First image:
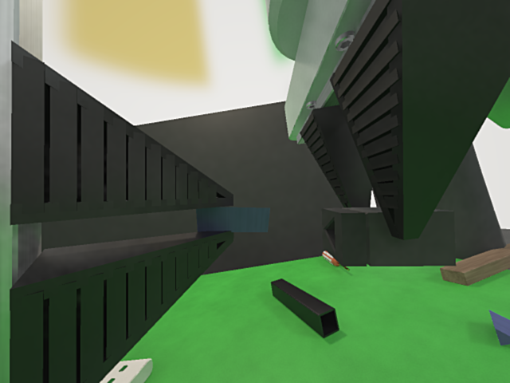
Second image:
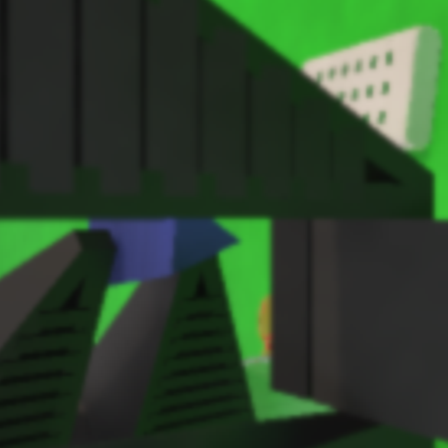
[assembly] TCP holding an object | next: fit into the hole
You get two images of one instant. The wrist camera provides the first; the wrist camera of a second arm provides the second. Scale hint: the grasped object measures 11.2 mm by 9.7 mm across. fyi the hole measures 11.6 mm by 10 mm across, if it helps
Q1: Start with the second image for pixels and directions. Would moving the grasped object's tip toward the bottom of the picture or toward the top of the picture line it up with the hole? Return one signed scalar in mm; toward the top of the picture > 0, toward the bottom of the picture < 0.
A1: -6.4

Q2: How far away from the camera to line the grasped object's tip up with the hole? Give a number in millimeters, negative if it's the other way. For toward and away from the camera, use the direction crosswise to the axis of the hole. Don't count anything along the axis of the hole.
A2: 6.5

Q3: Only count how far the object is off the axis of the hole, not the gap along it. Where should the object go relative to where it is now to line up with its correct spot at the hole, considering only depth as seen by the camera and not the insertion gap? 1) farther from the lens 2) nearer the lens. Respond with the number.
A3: 1

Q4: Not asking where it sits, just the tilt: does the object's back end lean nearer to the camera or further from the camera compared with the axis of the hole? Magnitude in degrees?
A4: 2° nearer

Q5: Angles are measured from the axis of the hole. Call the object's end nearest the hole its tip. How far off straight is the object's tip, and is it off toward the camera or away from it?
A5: 2°, away from the camera

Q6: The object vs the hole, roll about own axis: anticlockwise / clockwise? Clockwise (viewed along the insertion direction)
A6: clockwise

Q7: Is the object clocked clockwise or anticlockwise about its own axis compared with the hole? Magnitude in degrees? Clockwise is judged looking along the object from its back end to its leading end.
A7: 22° clockwise

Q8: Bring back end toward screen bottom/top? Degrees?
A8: Toward screen top, 9°

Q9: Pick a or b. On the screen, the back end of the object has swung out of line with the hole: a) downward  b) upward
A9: a
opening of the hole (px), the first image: (330, 233)
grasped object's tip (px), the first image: (267, 216)
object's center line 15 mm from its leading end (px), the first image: (231, 215)
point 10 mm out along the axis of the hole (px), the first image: (303, 233)
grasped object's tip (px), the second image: (198, 235)
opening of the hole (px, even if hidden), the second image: (334, 297)
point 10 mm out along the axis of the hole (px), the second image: (288, 292)
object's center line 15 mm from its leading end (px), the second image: (146, 248)
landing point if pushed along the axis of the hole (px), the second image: (291, 239)
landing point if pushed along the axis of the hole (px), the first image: (323, 215)

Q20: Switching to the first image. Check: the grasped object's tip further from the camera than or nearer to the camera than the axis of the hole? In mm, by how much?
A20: 6.1 mm further

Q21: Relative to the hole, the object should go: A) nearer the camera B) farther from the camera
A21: A

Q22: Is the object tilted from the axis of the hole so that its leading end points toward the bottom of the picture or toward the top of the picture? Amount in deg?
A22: 2° down

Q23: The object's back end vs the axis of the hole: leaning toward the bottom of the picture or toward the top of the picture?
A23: up
